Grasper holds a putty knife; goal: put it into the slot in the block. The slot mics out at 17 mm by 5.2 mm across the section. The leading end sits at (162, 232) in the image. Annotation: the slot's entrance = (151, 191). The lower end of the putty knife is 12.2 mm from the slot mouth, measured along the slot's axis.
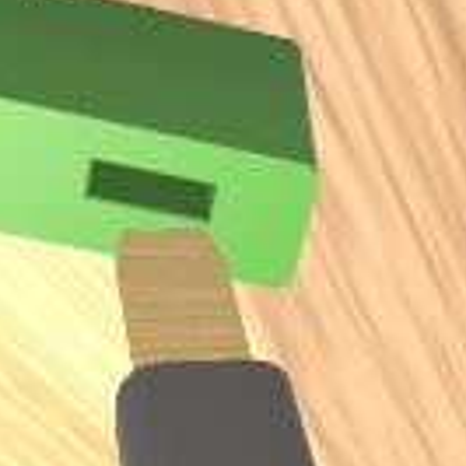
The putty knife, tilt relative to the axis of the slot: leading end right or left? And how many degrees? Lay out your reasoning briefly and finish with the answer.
Leading end at (162, 232)
30 mm back along its center line: (194, 372)
If it were straight, that would be at (155, 347)
The difference has a component of 40.6 px right
At about 8.75 px/mm, that's 40.6 / 8.75 = 4.6 mm
Its back end leans asin(4.6 / 30) = 9° that way, so its leading end points left
So: Left, 9°
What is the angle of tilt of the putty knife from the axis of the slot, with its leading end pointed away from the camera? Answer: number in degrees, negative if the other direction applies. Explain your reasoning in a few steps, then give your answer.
Leading end at (162, 232)
30 mm back along its center line: (194, 372)
If it were straight, that would be at (155, 347)
The difference has a component of 23.7 px away from the camera
At about 7.71 px/mm, that's 23.7 / 7.71 = 3.1 mm
Its back end leans asin(3.1 / 30) = 6° that way, so its leading end points towards the camera
So: -6
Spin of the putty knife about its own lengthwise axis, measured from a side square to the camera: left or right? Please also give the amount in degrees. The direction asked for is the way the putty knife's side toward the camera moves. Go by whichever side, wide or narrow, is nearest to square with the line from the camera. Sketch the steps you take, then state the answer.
Across its leading end, its midline runs from (122, 232) to (203, 231)
Square to the camera, that would run from (123, 241) to (202, 223)
So it's rolled about 14° right
So: Right, 14°
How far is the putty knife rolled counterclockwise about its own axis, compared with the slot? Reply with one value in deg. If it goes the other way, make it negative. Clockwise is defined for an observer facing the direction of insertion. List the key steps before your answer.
Across its leading end, its midline runs from (122, 232) to (203, 231)
Matched to the slot, that would run from (122, 227) to (202, 236)
So it's rolled about 9° counterclockwise
So: +9
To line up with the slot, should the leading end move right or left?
Left
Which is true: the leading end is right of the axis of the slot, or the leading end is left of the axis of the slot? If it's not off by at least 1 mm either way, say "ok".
Right
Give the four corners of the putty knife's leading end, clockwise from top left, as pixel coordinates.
(122, 229), (203, 228), (202, 235), (121, 236)
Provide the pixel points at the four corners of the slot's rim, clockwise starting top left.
(92, 160), (216, 186), (208, 222), (86, 196)
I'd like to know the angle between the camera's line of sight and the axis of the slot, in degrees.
23°
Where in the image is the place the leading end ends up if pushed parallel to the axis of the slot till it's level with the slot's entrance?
(165, 192)
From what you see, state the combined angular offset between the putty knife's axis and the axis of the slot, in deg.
11°
